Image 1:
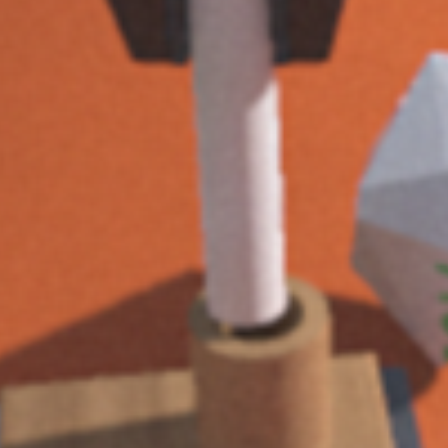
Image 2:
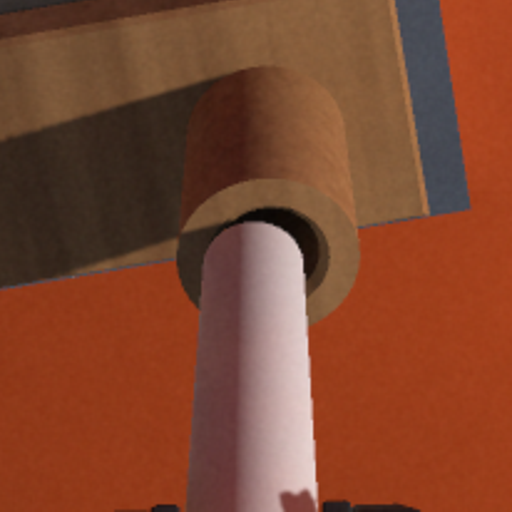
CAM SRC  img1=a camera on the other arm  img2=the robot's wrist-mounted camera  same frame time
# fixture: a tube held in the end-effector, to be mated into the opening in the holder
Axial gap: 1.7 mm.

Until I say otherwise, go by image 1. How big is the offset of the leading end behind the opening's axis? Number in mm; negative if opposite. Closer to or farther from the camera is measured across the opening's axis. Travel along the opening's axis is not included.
0
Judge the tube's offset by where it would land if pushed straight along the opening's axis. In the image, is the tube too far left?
Yes
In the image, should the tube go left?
No
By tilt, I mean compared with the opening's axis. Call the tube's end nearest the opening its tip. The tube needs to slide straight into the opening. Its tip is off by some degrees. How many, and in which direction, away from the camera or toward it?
5 degrees, toward the camera.
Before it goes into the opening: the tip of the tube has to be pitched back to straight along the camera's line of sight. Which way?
Away from the lens
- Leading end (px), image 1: (245, 304)
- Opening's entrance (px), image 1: (258, 313)
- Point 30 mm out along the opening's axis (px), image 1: (248, 145)
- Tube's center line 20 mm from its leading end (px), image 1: (239, 188)
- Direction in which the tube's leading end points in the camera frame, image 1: [0.01, 0.76, 0.65]
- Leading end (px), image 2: (253, 267)
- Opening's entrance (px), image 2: (268, 258)
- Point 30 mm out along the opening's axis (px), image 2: (272, 465)
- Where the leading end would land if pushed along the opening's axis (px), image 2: (253, 258)
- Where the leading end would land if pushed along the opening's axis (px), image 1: (246, 313)
